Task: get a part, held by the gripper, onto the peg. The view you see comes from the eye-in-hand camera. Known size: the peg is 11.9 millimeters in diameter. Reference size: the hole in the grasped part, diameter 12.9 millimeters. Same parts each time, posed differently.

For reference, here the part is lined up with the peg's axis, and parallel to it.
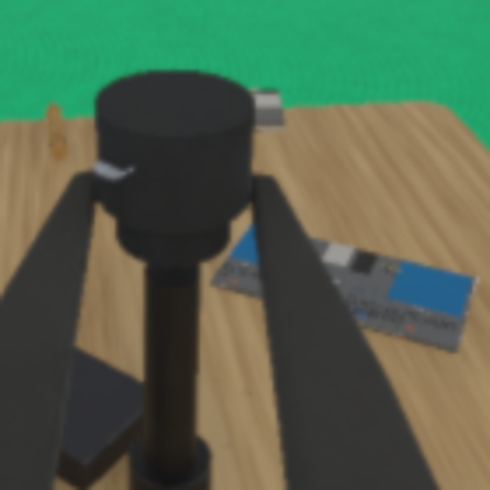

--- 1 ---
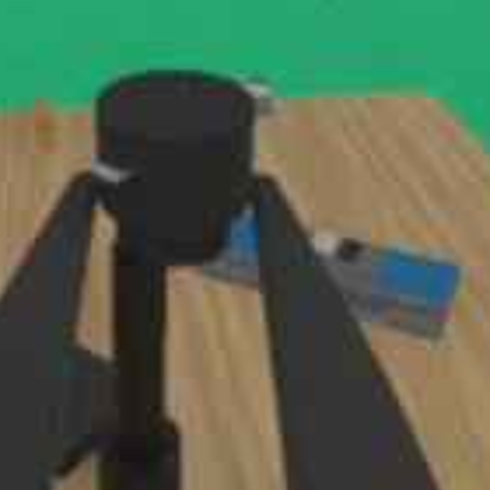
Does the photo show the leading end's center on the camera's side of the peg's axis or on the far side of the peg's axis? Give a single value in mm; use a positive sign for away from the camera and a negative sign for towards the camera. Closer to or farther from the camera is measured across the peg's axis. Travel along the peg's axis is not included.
0.6
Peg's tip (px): [138, 247]
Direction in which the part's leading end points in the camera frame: [0.00, 0.90, 0.43]

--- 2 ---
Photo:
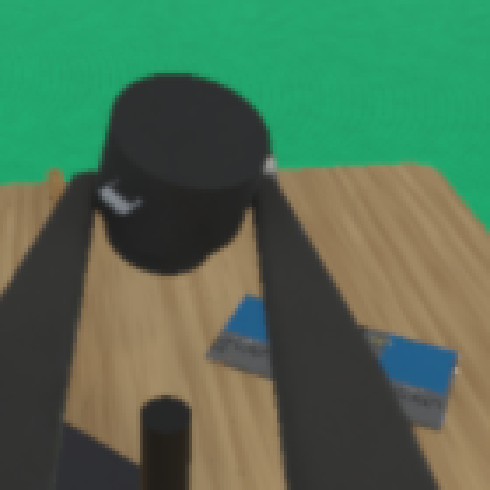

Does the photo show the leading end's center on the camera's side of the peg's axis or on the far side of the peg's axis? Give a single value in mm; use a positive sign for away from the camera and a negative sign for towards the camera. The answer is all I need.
0.1
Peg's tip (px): [166, 414]
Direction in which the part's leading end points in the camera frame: [-0.19, 0.73, 0.66]

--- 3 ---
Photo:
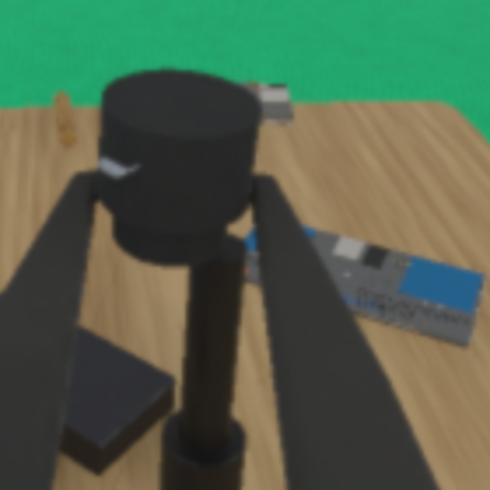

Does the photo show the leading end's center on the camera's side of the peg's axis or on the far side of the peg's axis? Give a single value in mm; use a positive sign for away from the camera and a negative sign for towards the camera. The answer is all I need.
-2.3
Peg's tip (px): [218, 246]
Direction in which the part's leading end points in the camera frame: [-0.07, 0.90, 0.42]

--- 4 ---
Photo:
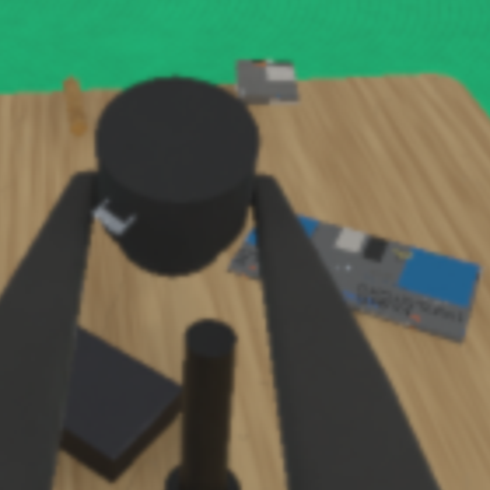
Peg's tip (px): [210, 337]
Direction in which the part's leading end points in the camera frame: [-0.02, 0.68, 0.73]

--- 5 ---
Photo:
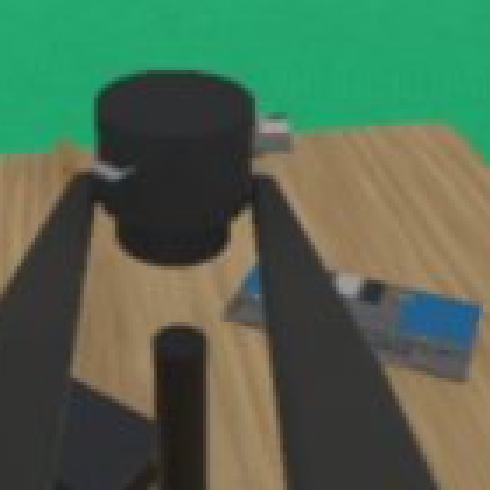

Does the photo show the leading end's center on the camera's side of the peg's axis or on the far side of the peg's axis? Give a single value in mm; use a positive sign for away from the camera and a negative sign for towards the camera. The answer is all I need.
-1.1
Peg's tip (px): [179, 341]
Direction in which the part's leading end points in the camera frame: [0.00, 0.91, 0.42]

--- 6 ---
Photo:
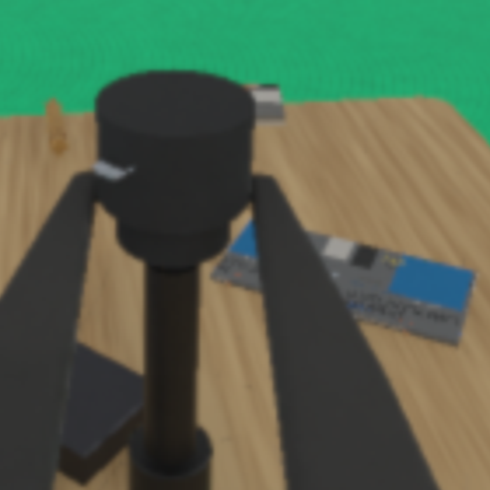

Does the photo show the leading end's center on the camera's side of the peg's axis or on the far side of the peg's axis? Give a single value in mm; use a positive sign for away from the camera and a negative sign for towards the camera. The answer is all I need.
0.1
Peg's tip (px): [172, 257]
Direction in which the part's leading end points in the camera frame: [0.00, 0.91, 0.42]

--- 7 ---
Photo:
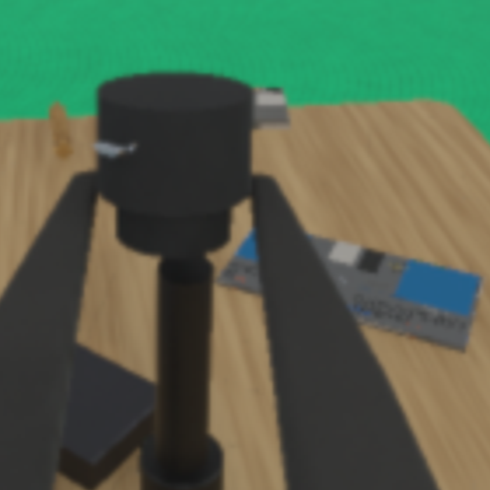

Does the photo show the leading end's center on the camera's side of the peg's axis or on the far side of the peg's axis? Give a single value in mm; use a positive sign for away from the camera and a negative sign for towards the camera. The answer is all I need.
-0.5
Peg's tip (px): [185, 267]
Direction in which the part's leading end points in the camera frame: [0.00, 0.97, 0.25]
